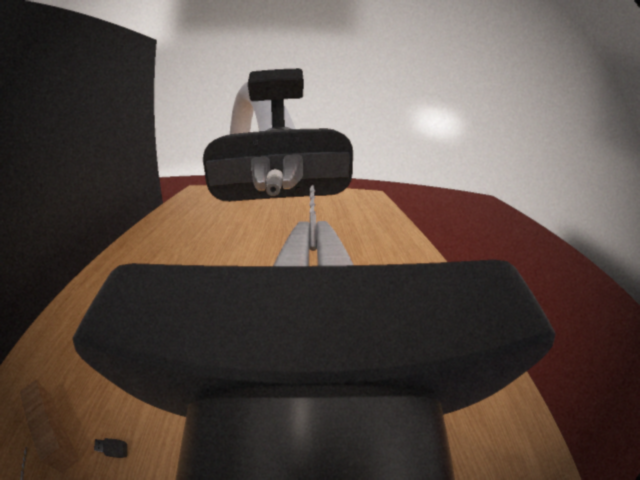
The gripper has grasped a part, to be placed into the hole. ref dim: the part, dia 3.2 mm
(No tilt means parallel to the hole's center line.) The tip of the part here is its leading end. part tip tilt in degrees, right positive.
5

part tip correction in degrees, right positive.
-5

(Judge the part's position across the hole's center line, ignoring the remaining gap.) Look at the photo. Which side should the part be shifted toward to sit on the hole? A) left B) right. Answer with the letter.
A

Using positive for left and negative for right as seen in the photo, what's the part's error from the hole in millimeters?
-24 mm

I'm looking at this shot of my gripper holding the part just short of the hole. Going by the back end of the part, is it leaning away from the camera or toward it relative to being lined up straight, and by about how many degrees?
Away from the camera, 8°

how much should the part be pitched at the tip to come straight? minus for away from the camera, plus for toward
-8°
